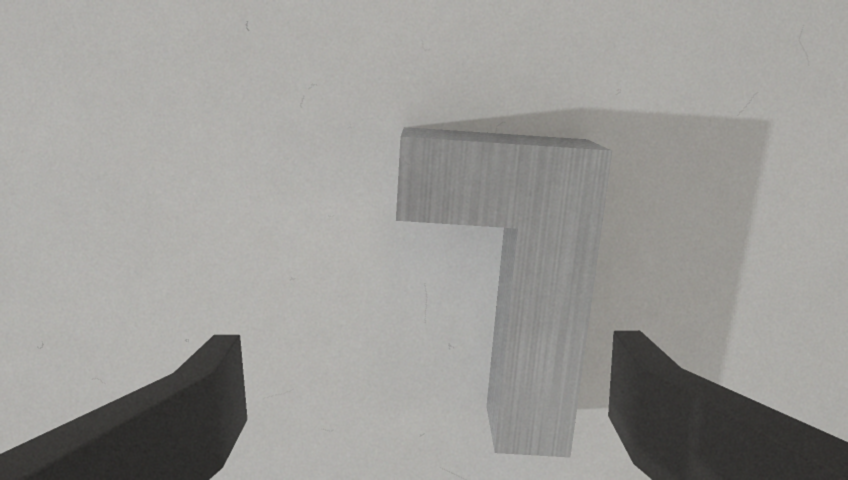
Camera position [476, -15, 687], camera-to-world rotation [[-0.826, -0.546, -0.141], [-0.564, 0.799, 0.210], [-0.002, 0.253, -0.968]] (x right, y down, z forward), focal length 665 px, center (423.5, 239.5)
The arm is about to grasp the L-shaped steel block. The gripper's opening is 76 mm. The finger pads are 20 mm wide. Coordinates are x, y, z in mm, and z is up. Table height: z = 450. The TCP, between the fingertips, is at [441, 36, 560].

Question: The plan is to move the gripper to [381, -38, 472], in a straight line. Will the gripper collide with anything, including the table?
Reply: Yes

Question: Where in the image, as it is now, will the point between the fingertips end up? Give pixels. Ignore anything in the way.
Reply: [707, 178]

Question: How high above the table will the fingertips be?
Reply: 22 mm

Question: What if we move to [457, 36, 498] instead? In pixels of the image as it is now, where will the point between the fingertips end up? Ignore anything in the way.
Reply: [382, 253]

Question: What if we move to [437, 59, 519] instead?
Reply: [391, 379]

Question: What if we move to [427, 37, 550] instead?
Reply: [474, 391]

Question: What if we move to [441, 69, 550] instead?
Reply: [345, 465]

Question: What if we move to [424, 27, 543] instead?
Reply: [507, 352]

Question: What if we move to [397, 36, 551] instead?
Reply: [583, 455]

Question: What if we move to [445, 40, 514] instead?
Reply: [405, 304]

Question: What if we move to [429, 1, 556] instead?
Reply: [572, 270]
